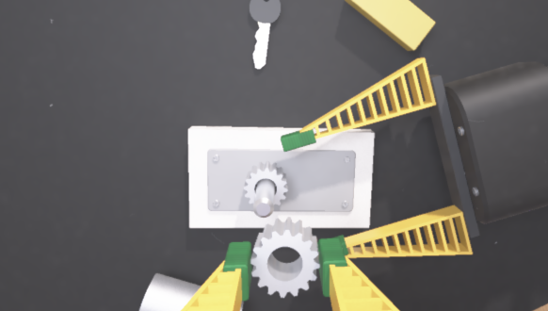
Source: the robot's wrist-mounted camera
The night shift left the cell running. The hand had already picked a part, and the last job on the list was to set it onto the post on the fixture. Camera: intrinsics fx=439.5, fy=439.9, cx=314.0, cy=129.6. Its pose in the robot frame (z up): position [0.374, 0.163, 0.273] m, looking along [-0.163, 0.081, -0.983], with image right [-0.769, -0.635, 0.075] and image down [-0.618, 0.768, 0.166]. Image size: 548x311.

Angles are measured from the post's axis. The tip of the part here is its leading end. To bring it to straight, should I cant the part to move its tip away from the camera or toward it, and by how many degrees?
Tip toward the camera, 5°

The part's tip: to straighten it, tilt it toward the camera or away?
Toward, by 5°.

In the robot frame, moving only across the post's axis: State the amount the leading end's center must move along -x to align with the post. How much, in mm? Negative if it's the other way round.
-9

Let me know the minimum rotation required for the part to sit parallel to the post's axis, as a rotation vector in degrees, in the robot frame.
[-2, -6, 0]

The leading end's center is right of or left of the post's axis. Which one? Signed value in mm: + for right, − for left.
11

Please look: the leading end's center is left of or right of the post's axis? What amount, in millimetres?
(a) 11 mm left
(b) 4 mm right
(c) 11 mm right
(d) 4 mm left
c

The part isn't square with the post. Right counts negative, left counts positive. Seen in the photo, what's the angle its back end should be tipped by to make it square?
-3°

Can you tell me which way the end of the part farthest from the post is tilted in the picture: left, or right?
Left

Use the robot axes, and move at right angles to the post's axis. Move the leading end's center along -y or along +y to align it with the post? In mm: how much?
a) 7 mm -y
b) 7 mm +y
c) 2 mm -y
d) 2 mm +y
b

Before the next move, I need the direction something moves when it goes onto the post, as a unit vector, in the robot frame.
[0.00, 0.00, -1.00]
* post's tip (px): (263, 209)
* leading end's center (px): (286, 247)
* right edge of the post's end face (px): (270, 209)
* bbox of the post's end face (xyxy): [256, 202, 270, 215]
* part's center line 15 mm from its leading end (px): (285, 261)
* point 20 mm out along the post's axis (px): (261, 224)
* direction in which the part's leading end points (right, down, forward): [-0.02, -0.07, 1.00]
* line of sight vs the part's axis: 19 deg
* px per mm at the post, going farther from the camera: 1.9
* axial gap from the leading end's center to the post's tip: 44 mm
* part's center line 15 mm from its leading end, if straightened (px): (287, 265)
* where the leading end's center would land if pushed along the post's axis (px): (285, 209)
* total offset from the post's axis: 11 mm
